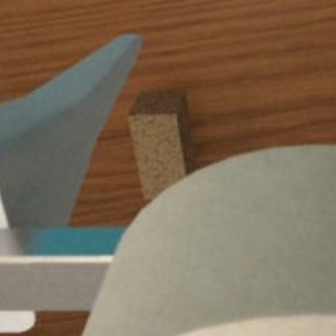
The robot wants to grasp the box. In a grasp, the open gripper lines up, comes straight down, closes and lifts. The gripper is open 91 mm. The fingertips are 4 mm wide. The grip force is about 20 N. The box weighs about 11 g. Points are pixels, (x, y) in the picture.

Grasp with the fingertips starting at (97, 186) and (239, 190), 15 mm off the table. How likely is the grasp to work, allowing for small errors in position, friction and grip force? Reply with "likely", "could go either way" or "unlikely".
could go either way
